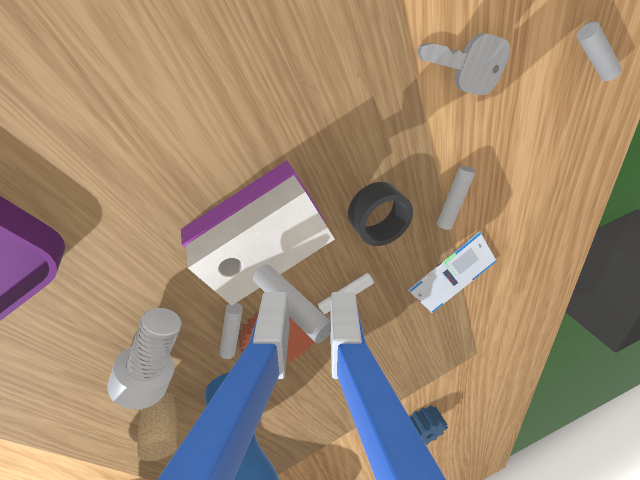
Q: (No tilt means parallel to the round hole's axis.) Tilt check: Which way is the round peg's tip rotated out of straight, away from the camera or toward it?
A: The tip is rotated 8° toward the camera.

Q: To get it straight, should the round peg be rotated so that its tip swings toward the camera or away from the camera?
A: Away from the camera

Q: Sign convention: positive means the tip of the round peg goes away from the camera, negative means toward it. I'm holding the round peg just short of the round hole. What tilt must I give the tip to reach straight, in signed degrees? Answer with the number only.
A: 8

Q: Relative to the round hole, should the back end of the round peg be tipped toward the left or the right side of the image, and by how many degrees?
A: Toward the left side, 22 degrees

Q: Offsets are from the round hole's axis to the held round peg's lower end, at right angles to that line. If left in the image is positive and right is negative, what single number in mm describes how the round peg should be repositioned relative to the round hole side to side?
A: +12.4 mm

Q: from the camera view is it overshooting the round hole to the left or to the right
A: to the right

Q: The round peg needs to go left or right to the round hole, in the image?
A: Left
